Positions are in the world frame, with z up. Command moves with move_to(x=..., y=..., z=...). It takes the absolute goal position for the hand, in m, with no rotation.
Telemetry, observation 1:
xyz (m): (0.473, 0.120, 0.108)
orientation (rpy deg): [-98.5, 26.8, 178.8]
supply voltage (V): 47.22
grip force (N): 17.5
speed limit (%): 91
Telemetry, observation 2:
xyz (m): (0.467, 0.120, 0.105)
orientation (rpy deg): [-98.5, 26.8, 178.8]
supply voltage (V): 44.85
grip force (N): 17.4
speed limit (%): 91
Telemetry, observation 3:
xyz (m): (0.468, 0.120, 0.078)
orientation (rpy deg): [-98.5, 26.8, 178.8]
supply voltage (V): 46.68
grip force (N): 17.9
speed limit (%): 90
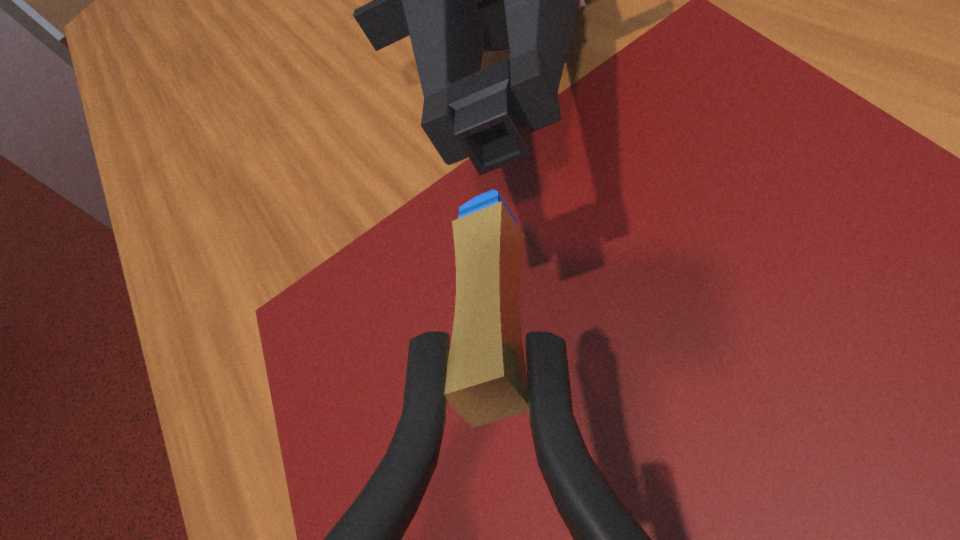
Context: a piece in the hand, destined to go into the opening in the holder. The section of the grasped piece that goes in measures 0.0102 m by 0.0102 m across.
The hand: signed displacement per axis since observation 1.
(-0.005, 0.000, -0.030)
